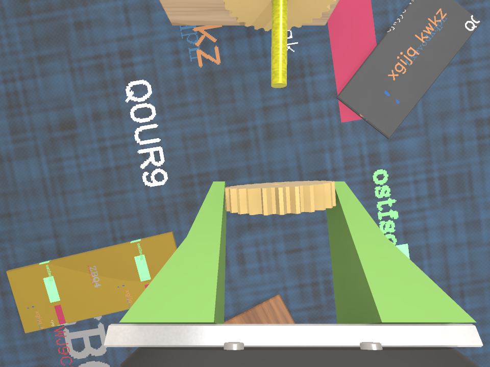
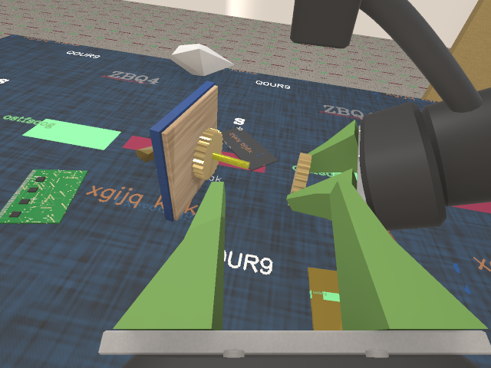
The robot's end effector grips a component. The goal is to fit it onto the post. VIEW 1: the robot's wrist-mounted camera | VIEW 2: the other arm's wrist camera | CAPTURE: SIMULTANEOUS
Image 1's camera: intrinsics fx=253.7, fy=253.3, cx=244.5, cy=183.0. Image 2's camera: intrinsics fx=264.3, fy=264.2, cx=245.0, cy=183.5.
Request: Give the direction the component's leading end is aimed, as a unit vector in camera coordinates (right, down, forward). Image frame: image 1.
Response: [-0.06, -1.00, -0.04]
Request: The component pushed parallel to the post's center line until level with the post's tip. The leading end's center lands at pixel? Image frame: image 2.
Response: (248, 165)
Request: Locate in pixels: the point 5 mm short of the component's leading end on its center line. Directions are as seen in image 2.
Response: (300, 180)
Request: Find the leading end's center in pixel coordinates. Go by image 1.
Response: (277, 184)
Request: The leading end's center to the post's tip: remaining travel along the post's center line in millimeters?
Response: 41.0 mm
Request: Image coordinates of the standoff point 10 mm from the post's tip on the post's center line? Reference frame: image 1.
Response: (278, 110)
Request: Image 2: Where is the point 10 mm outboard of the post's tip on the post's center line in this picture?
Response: (259, 169)
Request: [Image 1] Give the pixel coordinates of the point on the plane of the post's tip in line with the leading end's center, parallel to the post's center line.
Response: (278, 85)
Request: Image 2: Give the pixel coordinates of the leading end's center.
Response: (294, 179)
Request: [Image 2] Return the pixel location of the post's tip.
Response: (248, 165)
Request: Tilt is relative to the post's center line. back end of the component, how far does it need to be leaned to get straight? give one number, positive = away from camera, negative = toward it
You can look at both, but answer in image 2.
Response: -1.8°
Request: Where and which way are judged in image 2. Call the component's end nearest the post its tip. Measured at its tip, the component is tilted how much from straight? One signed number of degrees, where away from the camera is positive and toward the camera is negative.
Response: -1.8°
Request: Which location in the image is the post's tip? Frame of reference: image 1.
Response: (278, 85)
